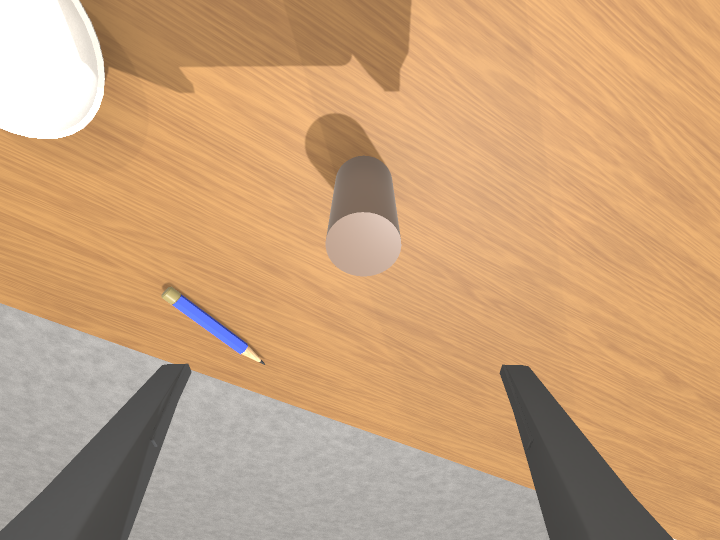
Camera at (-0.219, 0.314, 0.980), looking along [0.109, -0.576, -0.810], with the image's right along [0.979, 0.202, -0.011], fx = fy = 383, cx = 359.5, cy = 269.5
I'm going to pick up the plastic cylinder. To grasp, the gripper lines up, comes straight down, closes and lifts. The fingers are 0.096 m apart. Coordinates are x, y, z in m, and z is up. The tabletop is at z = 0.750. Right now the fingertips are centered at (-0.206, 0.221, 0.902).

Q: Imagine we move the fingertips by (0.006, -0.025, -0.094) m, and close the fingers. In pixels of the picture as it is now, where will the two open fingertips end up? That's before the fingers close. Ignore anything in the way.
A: (267, 262) and (442, 262)

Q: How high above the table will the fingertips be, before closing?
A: 0.058 m

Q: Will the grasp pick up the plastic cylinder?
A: No.

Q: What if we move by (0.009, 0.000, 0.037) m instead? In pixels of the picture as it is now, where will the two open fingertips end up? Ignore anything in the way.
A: (169, 498) and (581, 501)

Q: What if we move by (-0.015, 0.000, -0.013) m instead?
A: (159, 329) and (446, 330)

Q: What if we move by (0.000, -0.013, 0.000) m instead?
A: (192, 393) and (483, 394)

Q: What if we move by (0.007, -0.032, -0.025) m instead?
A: (233, 372) and (466, 373)
